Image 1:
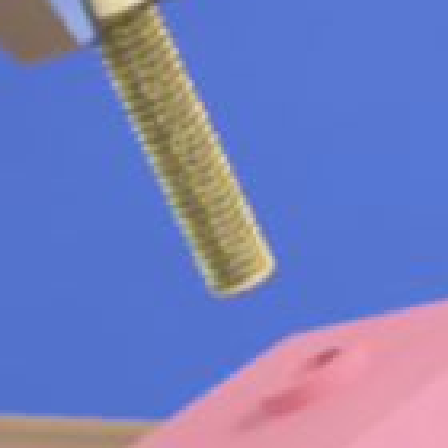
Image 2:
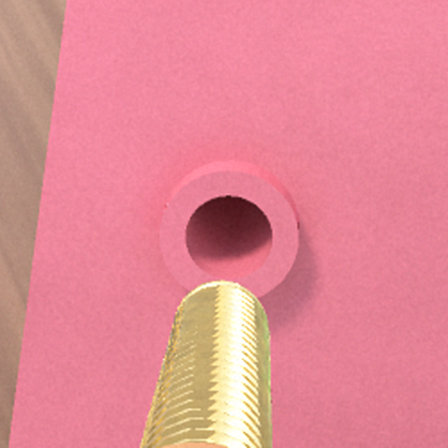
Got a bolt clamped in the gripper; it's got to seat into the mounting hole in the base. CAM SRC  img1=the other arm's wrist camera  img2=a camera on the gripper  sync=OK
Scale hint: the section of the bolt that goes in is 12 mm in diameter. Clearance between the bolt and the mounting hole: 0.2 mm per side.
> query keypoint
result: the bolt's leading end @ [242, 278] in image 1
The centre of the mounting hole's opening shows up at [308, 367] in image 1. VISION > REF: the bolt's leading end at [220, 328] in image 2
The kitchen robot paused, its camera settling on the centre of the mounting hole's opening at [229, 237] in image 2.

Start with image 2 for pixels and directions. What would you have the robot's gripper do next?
Tilt the bolt's back end 12 degrees to the far side, pivoting on its tip. Shift the bolt 0.0007 m left and 0.0030 m to the near side. Then push it straight in.
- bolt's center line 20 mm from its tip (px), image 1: [193, 172]
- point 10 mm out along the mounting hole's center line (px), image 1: [278, 316]
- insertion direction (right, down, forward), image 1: [0.47, 0.86, 0.19]
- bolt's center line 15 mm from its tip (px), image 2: [215, 377]
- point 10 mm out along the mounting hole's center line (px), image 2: [223, 272]
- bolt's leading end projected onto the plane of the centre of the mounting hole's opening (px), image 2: [230, 258]
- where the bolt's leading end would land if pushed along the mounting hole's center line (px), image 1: [296, 371]
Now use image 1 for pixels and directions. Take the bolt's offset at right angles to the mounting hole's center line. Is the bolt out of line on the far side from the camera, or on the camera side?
On the far side from the camera, 2.3 mm.
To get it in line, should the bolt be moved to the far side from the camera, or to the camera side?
To the camera side, 2.3 mm.
